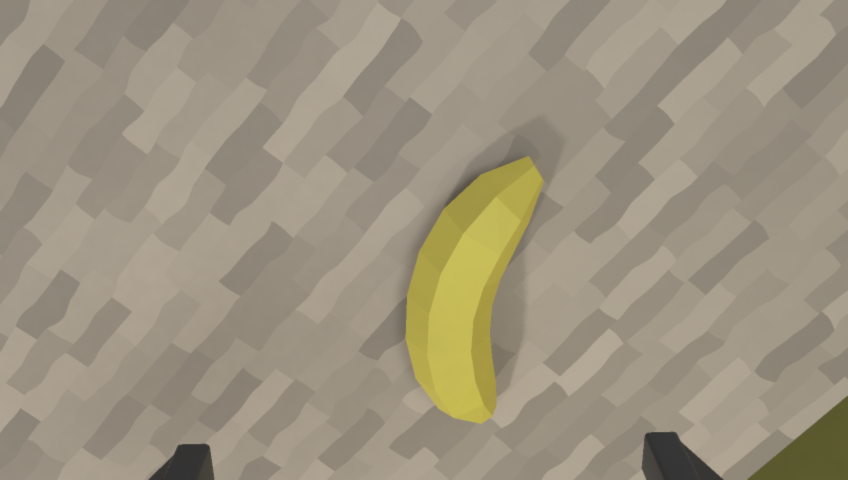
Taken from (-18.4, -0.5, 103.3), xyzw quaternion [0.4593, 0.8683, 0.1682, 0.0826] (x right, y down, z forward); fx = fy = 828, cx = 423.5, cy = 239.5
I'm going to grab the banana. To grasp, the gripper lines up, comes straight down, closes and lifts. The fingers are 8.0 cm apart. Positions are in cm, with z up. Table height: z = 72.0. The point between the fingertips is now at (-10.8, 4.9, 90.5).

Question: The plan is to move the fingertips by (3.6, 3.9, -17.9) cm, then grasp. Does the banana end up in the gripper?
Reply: Yes.

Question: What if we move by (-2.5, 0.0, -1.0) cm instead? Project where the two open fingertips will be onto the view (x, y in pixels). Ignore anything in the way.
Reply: (290, 335) and (714, 324)

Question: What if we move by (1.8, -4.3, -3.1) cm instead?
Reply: (29, 339) and (400, 329)

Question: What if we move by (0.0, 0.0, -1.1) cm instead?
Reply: (224, 428) and (628, 418)

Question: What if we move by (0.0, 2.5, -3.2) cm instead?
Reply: (341, 426) and (690, 417)

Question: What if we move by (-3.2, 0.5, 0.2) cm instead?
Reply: (328, 353) and (787, 341)
